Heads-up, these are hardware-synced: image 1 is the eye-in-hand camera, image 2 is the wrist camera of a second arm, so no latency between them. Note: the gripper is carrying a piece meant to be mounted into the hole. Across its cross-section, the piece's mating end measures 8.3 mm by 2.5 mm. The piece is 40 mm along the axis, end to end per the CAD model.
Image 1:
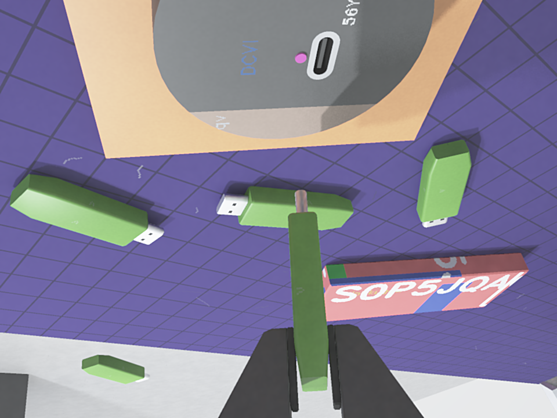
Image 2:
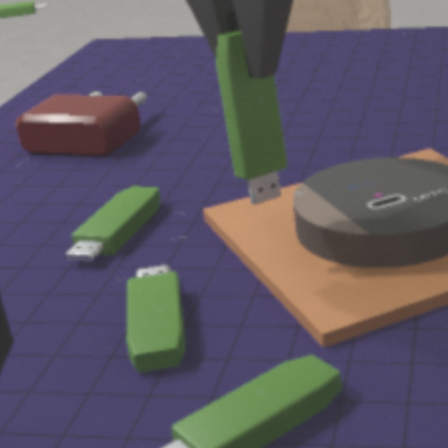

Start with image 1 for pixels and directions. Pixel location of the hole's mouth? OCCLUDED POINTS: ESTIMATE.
(323, 56)

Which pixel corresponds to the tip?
(301, 199)

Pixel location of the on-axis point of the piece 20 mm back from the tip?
(307, 281)

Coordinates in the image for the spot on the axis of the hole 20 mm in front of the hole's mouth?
(349, 140)

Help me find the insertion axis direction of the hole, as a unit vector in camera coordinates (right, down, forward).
[-0.16, -0.83, 0.54]

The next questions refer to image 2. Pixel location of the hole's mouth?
(386, 201)

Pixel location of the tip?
(266, 200)

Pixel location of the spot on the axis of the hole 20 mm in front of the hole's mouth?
(382, 128)

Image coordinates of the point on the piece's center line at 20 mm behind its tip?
(253, 119)

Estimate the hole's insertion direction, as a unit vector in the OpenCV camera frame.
[0.07, 0.90, 0.42]

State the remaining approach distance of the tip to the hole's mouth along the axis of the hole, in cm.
0.89 cm

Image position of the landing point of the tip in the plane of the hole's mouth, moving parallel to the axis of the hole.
(269, 233)

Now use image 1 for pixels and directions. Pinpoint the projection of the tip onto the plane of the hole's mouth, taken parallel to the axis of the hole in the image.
(293, 168)

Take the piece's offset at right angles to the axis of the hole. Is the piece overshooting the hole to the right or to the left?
left

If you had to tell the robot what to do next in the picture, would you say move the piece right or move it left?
I'd say move it right.

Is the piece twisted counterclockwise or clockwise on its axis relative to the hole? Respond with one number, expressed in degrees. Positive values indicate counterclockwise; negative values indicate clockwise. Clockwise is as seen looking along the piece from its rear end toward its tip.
10

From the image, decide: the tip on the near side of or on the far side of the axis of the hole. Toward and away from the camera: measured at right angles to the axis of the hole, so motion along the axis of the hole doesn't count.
far side

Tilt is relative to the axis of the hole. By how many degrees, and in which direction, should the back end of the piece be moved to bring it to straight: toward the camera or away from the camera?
3°, away from the camera

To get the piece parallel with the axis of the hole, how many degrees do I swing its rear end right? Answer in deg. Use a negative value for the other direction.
7

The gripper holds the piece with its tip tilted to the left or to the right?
The tip is tilted to the right.

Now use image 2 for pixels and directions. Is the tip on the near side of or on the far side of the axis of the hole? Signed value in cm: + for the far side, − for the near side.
-1.27
